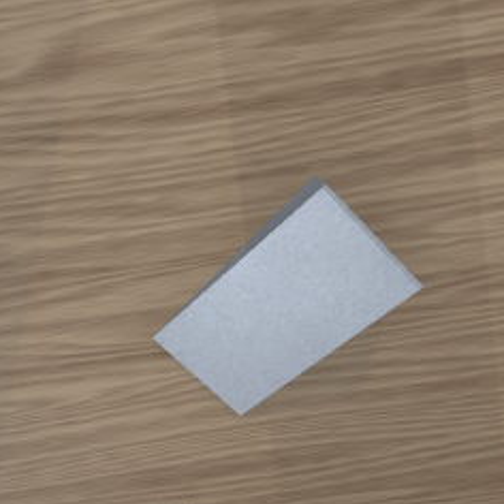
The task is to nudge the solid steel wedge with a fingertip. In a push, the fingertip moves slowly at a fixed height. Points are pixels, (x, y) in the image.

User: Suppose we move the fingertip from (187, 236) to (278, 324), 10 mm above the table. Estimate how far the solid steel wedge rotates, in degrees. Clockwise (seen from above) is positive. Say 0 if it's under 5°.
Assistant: -39
